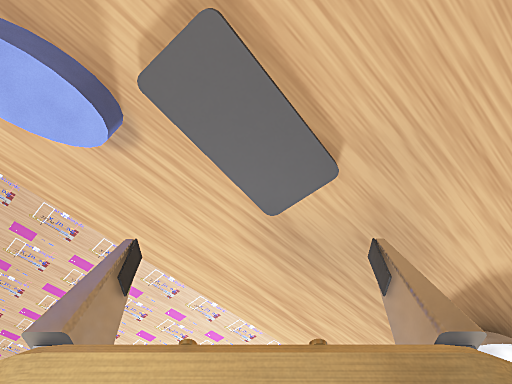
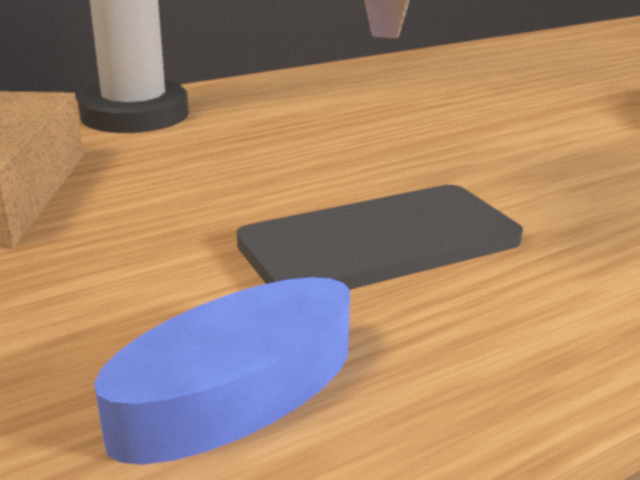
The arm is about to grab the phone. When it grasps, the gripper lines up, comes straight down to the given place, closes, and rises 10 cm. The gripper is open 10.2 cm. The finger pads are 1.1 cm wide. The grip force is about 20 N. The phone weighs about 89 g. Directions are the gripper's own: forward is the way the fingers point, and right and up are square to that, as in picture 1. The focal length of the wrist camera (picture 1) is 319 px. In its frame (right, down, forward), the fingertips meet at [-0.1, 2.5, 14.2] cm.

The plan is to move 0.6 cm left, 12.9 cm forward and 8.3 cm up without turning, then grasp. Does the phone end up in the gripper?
No.

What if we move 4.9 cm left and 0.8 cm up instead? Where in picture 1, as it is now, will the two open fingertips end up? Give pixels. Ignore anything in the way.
[23, 233] and [260, 233]

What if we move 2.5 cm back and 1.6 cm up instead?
[108, 264] and [400, 264]
